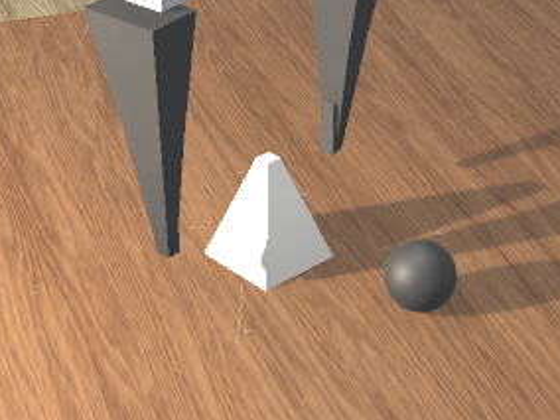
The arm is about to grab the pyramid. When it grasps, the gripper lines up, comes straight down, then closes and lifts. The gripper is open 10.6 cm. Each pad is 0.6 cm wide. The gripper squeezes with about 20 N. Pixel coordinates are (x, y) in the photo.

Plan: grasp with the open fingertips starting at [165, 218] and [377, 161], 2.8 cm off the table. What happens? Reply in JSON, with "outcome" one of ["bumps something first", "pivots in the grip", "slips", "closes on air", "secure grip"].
{"outcome": "secure grip"}
